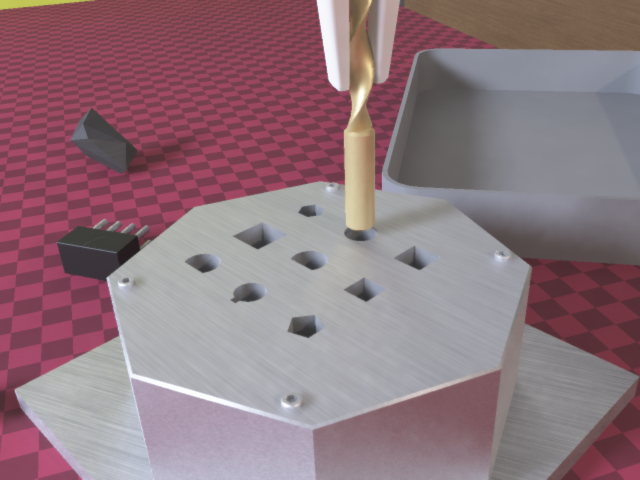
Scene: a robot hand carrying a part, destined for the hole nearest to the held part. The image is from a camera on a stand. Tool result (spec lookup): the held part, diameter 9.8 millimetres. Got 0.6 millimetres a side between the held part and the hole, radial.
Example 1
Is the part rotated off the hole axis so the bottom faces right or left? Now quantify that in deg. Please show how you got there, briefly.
Bottom at [360, 225]
50 mm back along its center line: [358, 81]
If it were straight, that would be at [358, 81]
The difference has a component of 0.0 px left
At about 3.3 px/mm, that's 0.0 / 3.3 = 0.0 mm
Its upper end leans asin(0.0 / 50) = 0° that way
Answer: 0°
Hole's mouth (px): [360, 232]
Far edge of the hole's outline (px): [360, 224]
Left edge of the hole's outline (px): [344, 232]
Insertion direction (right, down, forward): [0.04, 0.87, 0.50]
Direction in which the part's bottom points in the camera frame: [0.04, 0.87, 0.50]
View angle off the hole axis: 61°
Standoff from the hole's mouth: 2.7 mm
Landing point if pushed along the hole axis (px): [360, 232]
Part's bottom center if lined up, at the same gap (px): [360, 225]
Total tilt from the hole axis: 0°
